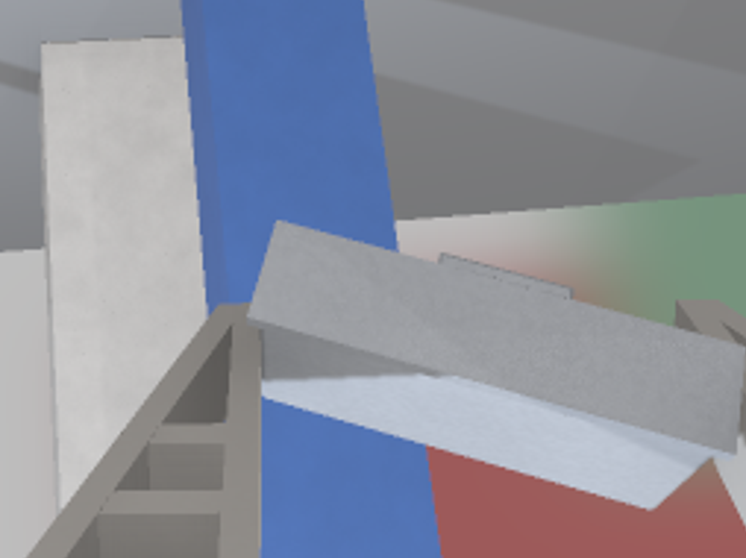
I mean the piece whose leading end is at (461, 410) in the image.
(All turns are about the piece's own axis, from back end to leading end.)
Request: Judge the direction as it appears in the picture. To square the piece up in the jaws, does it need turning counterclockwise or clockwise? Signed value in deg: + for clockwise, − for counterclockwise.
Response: -16
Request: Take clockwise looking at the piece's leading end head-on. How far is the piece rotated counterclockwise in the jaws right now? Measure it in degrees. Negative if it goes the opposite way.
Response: 16
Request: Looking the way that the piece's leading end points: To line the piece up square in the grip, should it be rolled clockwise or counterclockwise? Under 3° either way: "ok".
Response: counterclockwise
